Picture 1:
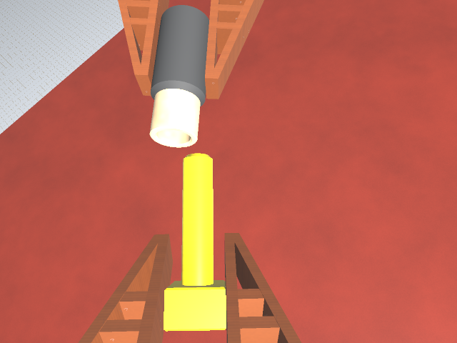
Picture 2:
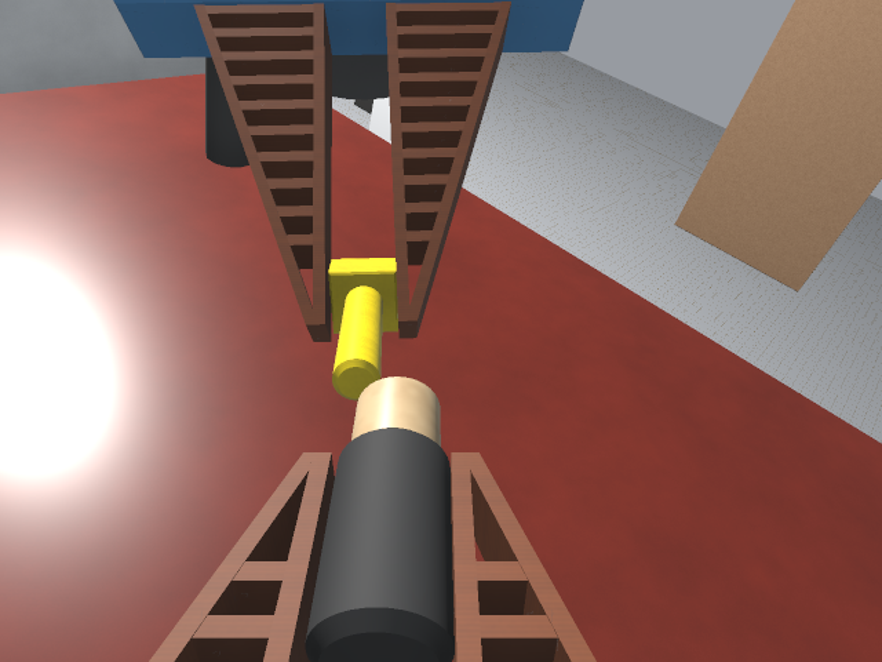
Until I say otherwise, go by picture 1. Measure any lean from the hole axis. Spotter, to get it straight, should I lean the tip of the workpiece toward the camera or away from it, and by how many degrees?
Away from the camera, 7.0°
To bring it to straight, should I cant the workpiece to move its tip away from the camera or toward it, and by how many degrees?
Tip away from the camera, 7.0°
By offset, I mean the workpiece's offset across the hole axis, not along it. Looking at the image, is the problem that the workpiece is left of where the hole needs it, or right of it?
It's right of it.
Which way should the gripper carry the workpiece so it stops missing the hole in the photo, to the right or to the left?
It should carry it to the left.
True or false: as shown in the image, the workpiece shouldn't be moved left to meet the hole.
False
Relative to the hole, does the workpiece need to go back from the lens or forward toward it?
Back from the lens, 2 mm.
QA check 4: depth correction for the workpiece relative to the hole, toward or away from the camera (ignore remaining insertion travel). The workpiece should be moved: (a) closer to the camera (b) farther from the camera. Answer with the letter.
b
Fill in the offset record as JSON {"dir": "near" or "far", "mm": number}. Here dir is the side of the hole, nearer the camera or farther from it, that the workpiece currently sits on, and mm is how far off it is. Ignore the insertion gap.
{"dir": "near", "mm": 2}
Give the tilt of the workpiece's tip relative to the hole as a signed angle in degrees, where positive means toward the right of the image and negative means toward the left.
-4.7°
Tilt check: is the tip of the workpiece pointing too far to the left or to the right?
left
